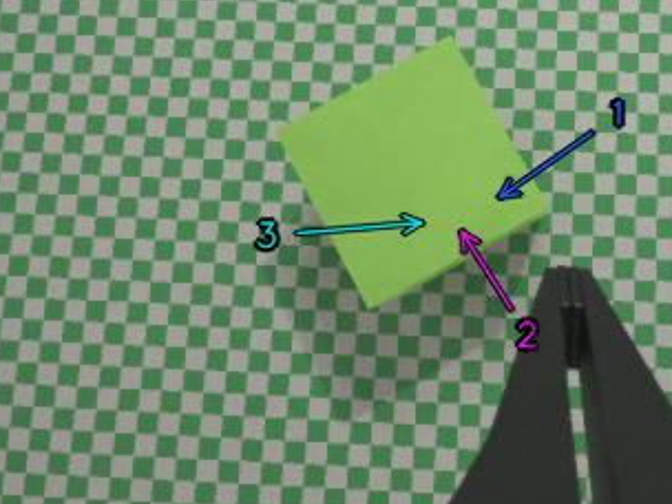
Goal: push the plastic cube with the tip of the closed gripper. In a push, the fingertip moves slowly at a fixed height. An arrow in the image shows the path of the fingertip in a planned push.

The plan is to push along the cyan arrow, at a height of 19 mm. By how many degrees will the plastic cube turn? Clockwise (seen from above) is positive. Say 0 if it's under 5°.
-18
